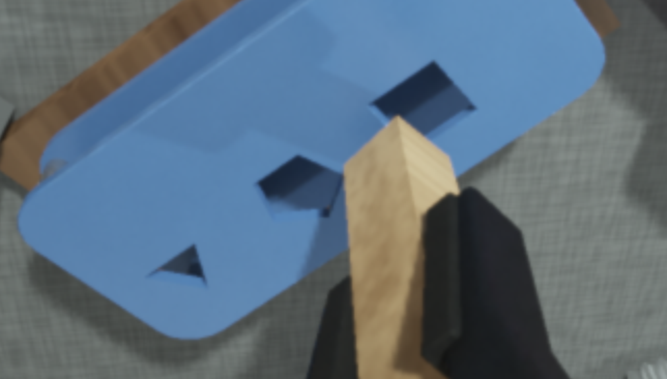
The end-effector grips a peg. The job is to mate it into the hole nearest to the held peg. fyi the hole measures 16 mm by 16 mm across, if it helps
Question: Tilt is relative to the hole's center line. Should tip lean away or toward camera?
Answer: toward

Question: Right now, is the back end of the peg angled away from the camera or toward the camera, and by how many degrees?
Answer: Toward the camera, 5 degrees

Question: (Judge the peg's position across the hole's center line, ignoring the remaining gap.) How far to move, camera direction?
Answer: 6 mm toward the camera.

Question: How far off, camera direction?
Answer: 6 mm too far from the camera.

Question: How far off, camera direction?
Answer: 6 mm too far from the camera.

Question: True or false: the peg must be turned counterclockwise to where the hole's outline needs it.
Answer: False

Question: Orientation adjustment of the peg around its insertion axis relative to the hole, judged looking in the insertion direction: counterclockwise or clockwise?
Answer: clockwise

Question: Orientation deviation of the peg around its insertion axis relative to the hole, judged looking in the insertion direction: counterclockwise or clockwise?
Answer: counterclockwise

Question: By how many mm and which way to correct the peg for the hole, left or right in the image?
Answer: 7 mm right
